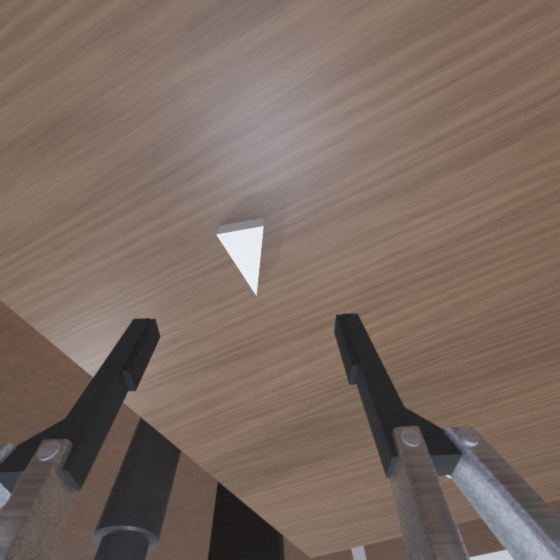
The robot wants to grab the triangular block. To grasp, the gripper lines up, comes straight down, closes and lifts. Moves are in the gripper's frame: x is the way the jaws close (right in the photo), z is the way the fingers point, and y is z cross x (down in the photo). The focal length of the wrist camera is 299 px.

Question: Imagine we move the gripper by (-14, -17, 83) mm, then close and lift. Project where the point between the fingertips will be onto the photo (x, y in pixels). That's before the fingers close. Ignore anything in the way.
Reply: (231, 220)

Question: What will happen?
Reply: The fingers miss it, and close on air.
